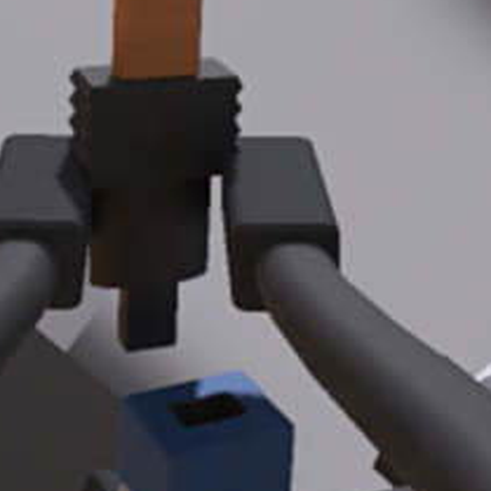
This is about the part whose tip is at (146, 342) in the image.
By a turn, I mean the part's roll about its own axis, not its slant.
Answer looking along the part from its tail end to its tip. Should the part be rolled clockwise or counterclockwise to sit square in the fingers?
Clockwise

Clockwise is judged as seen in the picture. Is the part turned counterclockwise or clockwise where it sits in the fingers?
Counterclockwise

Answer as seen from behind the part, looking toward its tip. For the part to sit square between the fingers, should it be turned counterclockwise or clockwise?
Clockwise
